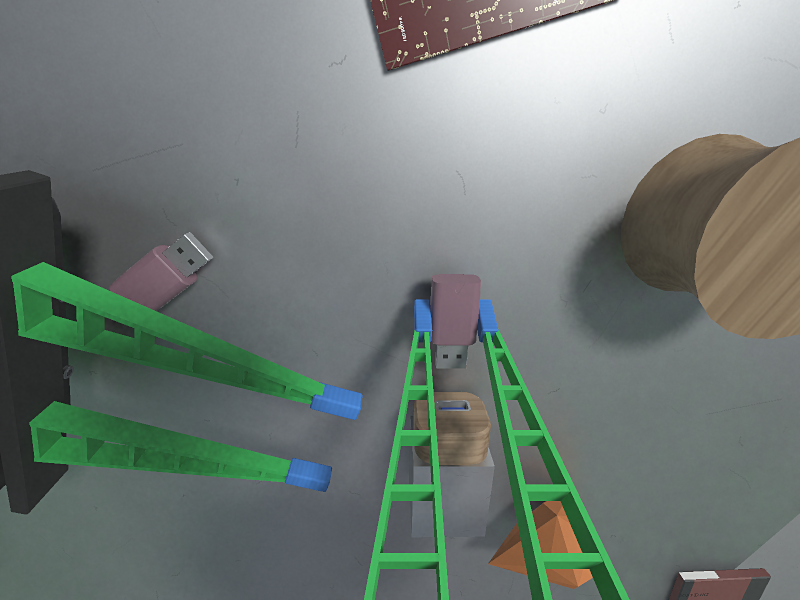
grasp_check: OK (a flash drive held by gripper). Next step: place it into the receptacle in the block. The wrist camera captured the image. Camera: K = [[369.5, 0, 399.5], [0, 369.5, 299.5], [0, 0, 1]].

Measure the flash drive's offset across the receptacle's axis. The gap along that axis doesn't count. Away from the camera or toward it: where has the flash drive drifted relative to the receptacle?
Toward it
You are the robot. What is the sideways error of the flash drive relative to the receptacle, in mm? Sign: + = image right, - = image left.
-2.1 mm
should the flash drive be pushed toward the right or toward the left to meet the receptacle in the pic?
toward the right
